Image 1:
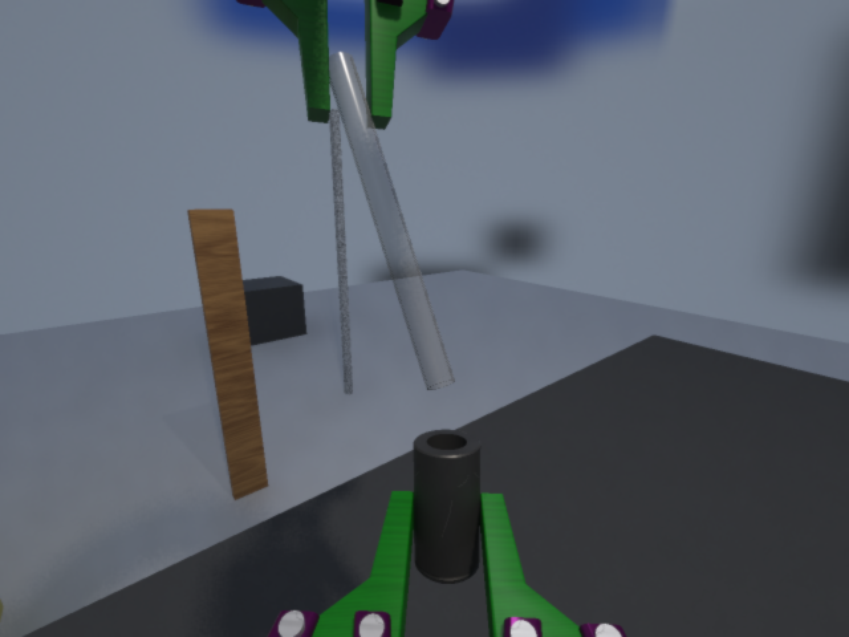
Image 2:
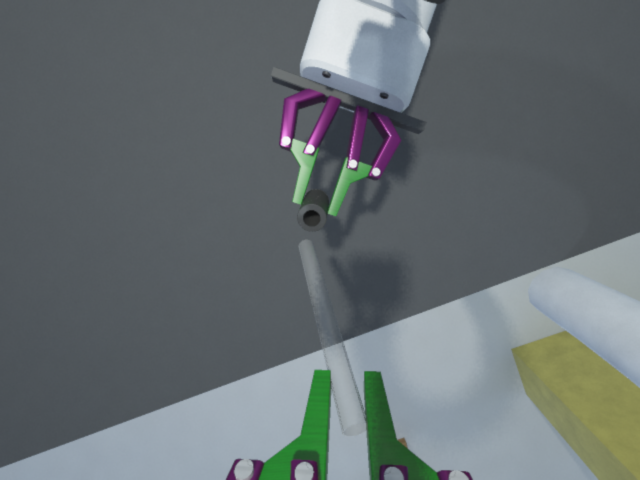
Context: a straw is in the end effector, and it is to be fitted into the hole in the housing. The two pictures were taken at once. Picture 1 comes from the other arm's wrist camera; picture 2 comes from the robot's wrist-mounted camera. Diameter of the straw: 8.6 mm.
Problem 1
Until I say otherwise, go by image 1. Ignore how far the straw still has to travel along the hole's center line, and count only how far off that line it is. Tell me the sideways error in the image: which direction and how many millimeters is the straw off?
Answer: Left, 2 mm
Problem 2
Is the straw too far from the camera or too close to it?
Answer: Too far from the camera, by 12 mm.
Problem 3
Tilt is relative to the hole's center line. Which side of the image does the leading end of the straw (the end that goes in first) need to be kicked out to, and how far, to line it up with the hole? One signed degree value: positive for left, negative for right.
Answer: 17°
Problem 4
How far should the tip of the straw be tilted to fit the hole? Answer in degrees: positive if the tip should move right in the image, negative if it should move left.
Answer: -17°
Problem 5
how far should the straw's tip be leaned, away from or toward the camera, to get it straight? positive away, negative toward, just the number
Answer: +4°
